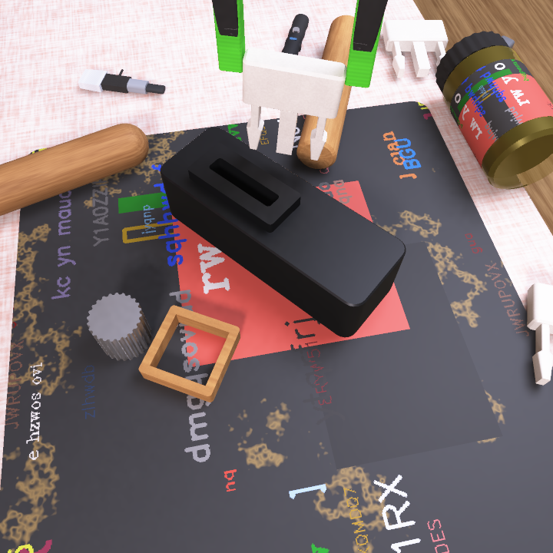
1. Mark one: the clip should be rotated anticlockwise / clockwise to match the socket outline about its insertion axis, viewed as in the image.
clockwise

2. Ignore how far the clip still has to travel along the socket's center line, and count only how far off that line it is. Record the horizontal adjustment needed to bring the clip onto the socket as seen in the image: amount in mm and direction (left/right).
18 mm left

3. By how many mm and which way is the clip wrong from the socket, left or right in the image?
18 mm right

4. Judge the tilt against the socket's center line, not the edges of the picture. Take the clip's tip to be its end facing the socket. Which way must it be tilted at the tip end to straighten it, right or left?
right

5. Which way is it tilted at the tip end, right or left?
left

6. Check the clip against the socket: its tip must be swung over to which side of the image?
Right

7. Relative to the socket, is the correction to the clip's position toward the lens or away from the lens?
Toward the lens

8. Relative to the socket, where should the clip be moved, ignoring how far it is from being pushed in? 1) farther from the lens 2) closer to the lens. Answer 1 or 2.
2

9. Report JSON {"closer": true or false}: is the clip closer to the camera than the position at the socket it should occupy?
{"closer": false}

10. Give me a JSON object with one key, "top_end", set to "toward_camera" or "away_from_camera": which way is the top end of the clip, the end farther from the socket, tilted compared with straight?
{"top_end": "toward_camera"}

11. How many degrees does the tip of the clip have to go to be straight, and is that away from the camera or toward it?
2°, toward the camera

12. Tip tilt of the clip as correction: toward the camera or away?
As correction, the tip should be tilted 2° toward the camera.
